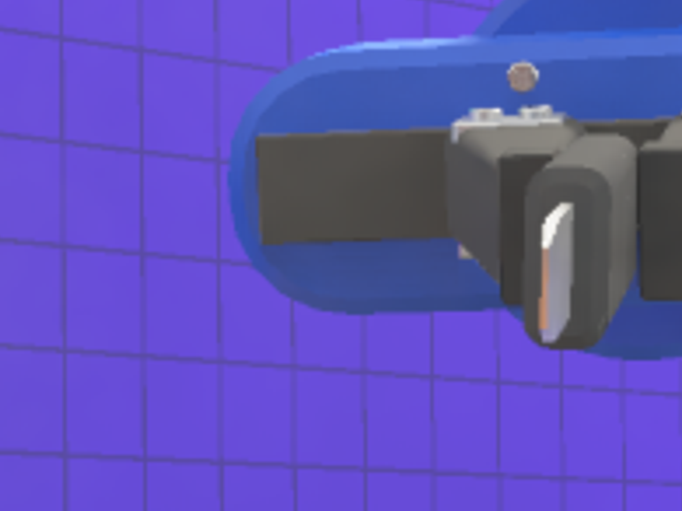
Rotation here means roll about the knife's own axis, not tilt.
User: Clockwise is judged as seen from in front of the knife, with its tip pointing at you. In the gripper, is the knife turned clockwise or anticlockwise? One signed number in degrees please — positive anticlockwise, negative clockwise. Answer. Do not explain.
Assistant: -3
